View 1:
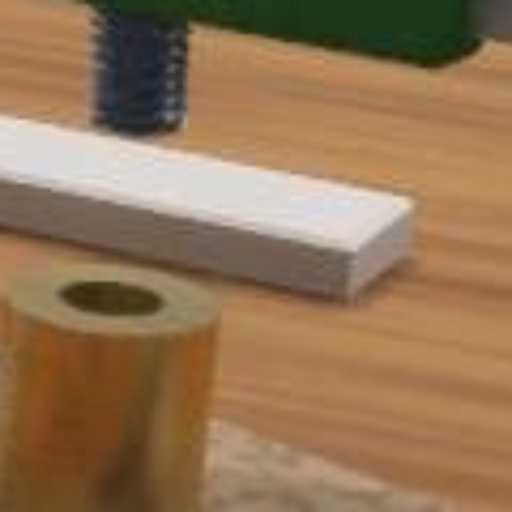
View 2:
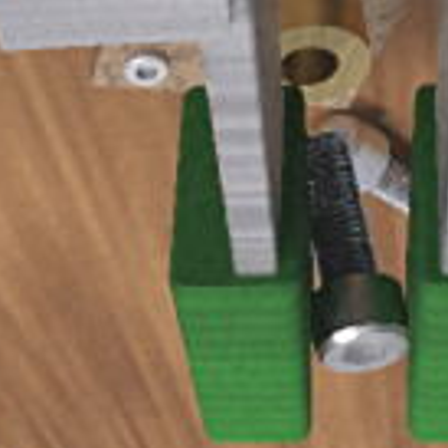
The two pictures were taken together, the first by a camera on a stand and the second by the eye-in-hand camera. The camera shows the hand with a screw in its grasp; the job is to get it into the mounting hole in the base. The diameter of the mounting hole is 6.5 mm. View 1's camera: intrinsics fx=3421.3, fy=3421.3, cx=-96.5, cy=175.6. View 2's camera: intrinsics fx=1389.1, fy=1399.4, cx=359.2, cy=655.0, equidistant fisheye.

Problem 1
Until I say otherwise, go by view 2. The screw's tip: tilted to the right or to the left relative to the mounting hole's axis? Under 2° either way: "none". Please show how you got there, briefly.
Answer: Tip at (319, 146)
20 mm back along its center line: (359, 321)
If it were straight, that would be at (342, 319)
The difference has a component of 16.7 px to the right
At about 10.7 px/mm, that's 16.7 / 10.7 = 1.6 mm
Its rear end leans asin(1.6 / 20) = 5° that way, so its tip points to the left
Final answer: left
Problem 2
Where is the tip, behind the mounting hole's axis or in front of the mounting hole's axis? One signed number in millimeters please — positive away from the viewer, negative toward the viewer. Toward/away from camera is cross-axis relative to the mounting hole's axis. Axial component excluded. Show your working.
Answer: View 2: tip at (319, 146), mounting hole at (308, 66)
View 1: tip at (137, 124), mounting hole at (111, 298)
Let g be the gap along the axis, d the offset away from view 2's camera, and s the offset to the right in view 2
s ≈ 0.0 mm
In view 2 it looks 8.1 mm out along the axis: 0.78 g + 0.63 d = 8.1
In view 1 it looks 0.5 mm across the axis (right is positive): -0.96 d - 0.27 s = 0.5
Solving: g = 10.8 mm, d = -0.5 mm
Final answer: -0.5
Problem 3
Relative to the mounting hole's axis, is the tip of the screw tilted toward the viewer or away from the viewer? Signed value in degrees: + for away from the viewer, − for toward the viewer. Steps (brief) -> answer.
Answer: Tip at (319, 146)
20 mm back along its center line: (359, 321)
If it were straight, that would be at (342, 319)
The difference has a component of 4.7 px away from the viewer
At about 5.08 px/mm, that's 4.7 / 5.08 = 0.9 mm
Its rear end leans asin(0.9 / 20) = 3° that way, so its tip points toward the viewer
Final answer: -3
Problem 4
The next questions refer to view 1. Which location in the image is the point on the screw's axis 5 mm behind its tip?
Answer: (139, 43)
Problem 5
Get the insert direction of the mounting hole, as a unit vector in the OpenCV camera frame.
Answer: [-0.07, 0.96, 0.29]
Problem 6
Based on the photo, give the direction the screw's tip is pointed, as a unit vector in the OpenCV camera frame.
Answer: [0.00, 0.94, 0.34]
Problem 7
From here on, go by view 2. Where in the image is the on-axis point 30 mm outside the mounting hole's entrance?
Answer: (341, 313)
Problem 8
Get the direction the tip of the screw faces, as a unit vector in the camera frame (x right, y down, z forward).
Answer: [-0.20, -0.96, 0.21]
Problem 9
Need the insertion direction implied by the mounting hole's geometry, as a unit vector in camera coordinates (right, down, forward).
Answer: [-0.12, -0.96, 0.25]
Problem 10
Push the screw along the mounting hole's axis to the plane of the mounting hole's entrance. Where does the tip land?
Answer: (308, 63)
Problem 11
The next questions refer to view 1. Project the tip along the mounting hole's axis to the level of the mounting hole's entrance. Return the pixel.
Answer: (120, 300)
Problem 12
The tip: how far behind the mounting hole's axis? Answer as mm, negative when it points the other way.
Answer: -0.2
